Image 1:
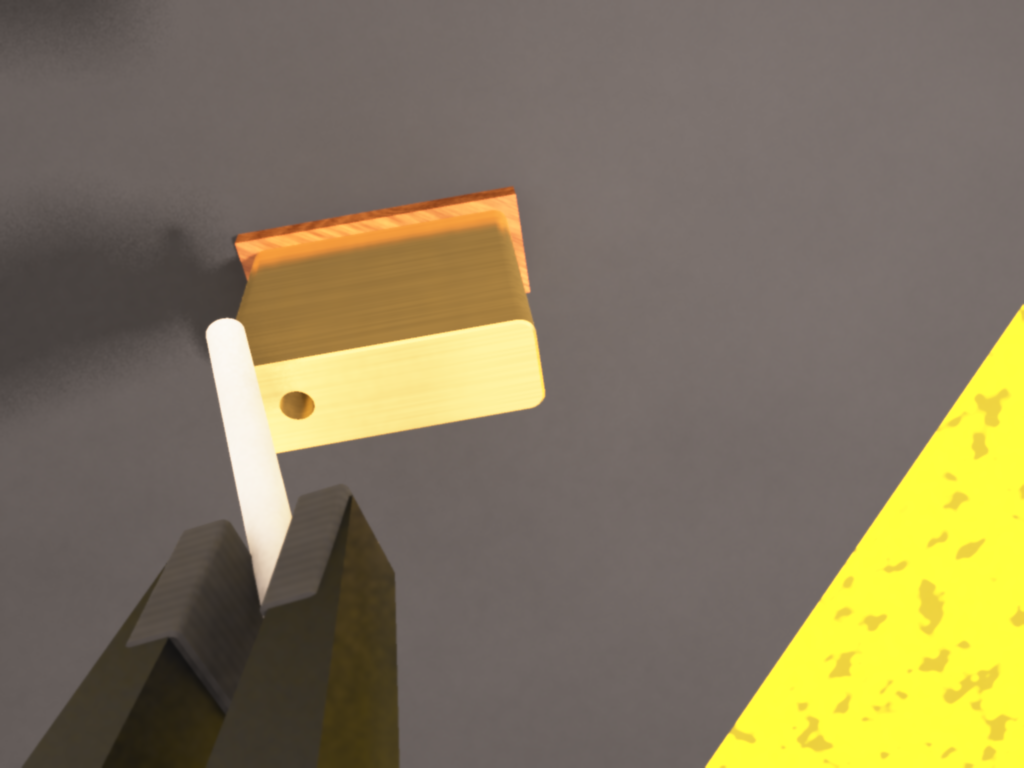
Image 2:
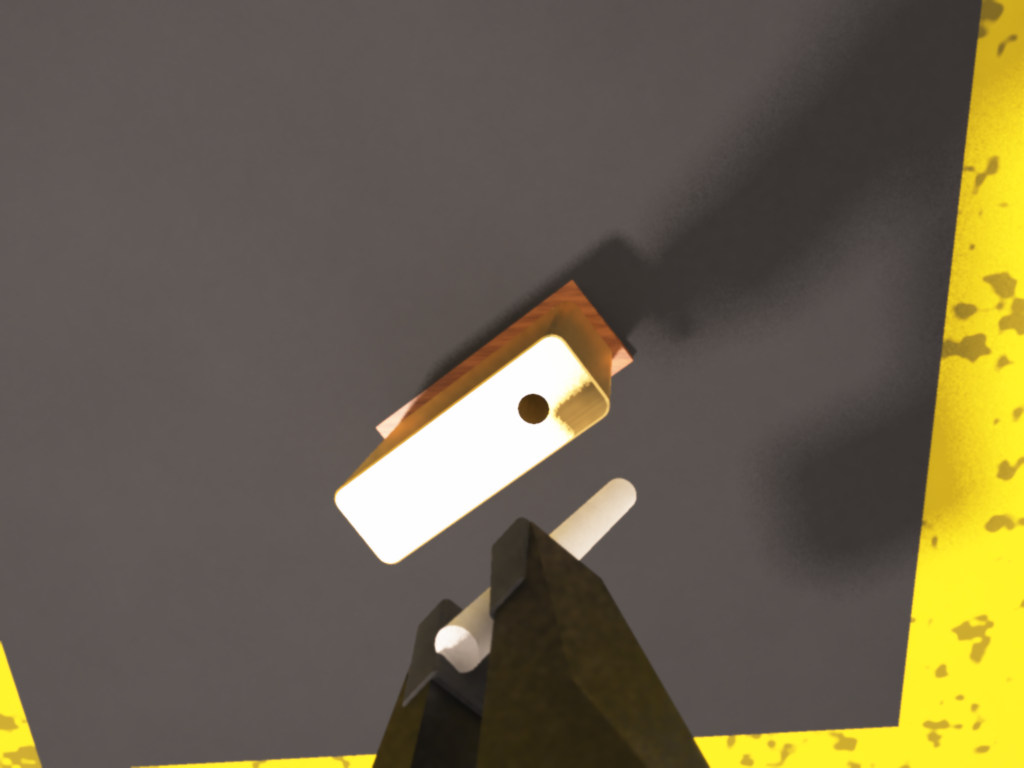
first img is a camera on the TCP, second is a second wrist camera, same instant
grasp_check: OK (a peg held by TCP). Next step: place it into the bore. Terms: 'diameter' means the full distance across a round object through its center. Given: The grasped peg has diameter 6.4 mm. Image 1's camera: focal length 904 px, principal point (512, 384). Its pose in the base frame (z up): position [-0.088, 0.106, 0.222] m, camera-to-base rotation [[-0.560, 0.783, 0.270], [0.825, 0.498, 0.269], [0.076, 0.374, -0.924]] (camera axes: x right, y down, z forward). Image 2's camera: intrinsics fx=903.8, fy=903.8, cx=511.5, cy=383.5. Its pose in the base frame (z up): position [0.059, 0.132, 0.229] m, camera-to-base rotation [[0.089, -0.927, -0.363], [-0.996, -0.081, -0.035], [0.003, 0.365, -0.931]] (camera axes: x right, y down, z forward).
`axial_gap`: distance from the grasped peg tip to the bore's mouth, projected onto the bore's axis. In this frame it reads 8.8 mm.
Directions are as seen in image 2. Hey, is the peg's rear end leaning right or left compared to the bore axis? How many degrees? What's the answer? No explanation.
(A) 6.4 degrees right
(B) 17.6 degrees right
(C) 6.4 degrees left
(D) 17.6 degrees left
D

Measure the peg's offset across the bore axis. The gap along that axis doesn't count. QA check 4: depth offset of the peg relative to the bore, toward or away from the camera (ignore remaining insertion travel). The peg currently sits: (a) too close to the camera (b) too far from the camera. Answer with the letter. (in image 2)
b

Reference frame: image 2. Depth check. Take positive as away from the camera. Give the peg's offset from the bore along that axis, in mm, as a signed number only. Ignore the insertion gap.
+11.9
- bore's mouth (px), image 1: (297, 405)
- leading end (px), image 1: (225, 333)
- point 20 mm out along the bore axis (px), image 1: (286, 469)
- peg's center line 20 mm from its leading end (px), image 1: (243, 409)
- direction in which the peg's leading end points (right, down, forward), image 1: [-0.35, -0.64, 0.68]
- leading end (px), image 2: (620, 494)
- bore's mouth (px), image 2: (533, 409)
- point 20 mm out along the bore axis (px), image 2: (523, 435)
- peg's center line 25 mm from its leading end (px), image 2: (576, 535)
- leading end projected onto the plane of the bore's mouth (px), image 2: (620, 479)
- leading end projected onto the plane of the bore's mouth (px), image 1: (233, 309)
